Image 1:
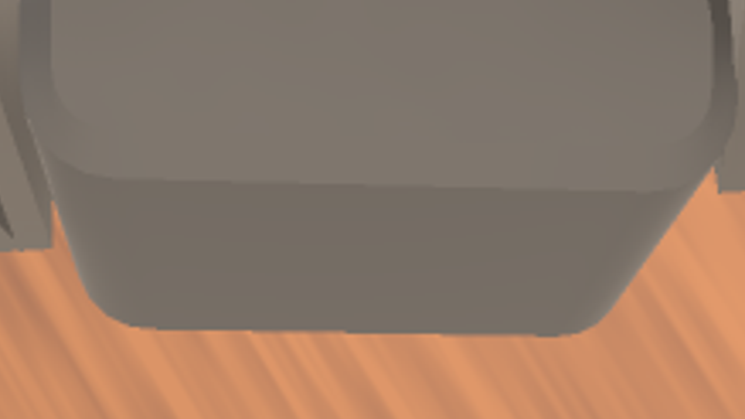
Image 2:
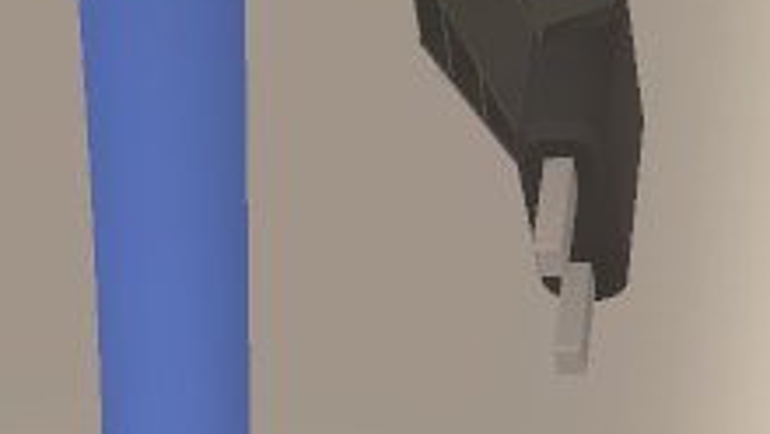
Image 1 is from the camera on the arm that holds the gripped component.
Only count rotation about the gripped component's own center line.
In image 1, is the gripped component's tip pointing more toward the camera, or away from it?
Away
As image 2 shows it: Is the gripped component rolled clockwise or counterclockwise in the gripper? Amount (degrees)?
4 deg counterclockwise
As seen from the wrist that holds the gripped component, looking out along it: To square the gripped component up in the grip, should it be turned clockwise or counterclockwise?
Counterclockwise
